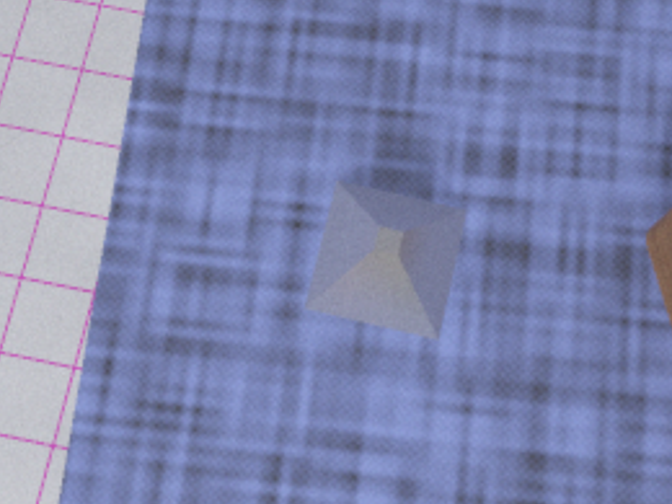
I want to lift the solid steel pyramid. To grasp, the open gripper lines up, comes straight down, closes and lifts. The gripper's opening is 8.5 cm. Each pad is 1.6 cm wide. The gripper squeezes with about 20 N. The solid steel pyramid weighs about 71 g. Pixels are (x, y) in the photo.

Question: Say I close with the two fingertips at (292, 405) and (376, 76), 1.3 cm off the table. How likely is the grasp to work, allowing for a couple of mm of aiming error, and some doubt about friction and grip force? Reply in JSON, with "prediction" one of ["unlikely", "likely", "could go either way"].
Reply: {"prediction": "could go either way"}
